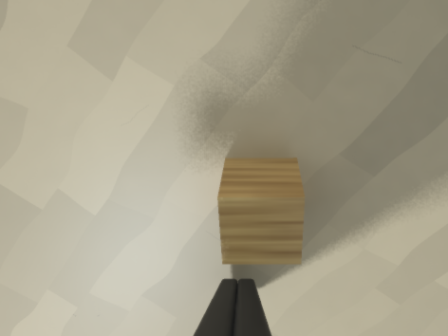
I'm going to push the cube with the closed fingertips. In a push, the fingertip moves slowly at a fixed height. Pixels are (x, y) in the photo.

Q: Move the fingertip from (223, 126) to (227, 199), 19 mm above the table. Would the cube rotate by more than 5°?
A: Yes
